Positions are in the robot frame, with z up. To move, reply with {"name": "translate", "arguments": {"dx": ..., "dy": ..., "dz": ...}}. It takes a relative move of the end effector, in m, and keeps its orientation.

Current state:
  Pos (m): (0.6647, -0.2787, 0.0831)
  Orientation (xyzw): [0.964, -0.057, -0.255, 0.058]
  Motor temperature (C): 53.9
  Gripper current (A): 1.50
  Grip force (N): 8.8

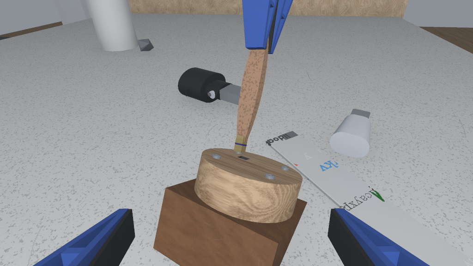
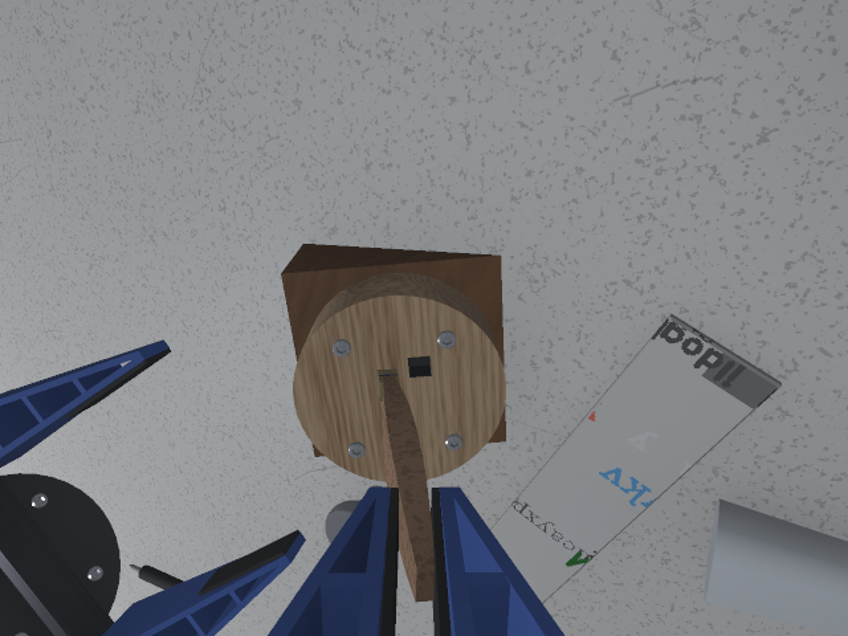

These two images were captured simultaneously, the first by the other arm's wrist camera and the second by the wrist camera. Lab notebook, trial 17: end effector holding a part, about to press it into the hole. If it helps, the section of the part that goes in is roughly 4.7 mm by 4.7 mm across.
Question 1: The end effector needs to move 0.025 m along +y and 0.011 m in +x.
{"name": "translate", "arguments": {"dx": 0.0110, "dy": 0.0250, "dz": 0.0000}}
